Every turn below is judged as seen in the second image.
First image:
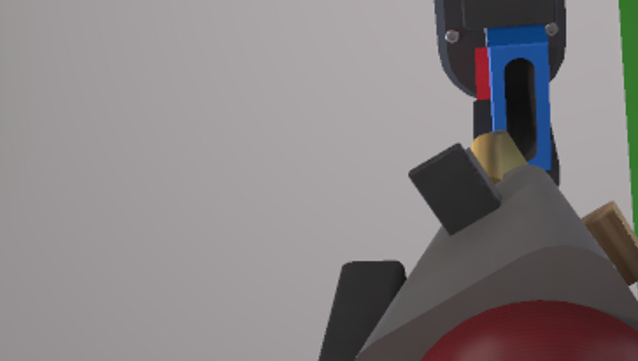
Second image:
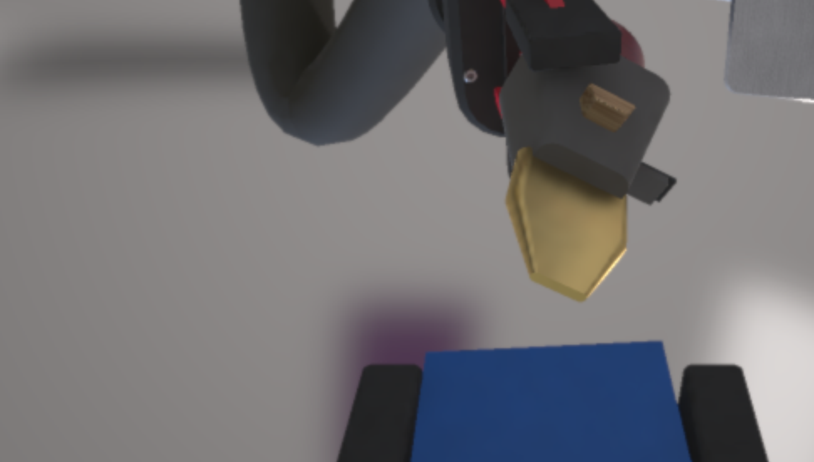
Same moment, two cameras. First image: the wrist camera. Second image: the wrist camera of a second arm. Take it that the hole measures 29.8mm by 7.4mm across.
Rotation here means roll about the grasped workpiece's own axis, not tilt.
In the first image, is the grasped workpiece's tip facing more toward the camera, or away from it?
away
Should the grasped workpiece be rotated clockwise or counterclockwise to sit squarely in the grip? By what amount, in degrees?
counterclockwise, 28.5°
